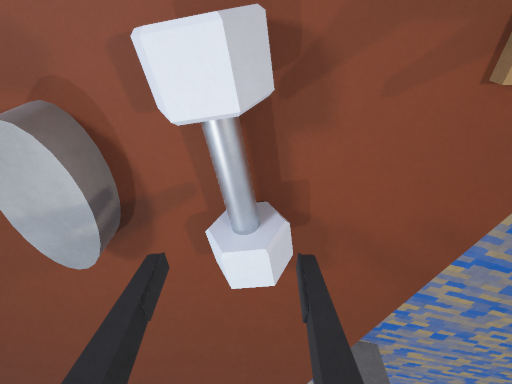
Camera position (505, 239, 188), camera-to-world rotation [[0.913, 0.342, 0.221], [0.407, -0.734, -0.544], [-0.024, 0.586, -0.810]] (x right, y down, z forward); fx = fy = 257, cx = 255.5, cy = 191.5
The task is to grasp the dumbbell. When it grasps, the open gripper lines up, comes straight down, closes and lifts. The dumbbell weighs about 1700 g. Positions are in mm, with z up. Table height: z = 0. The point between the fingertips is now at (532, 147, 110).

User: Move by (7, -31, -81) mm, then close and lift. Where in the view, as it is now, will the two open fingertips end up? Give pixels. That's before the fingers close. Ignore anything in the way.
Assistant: (198, 204) and (274, 204)

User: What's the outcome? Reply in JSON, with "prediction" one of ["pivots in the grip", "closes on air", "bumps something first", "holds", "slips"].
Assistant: {"prediction": "pivots in the grip"}

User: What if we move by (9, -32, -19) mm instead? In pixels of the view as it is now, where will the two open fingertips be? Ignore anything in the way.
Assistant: (179, 270) and (279, 270)

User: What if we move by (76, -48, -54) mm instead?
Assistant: (268, 268) and (344, 269)
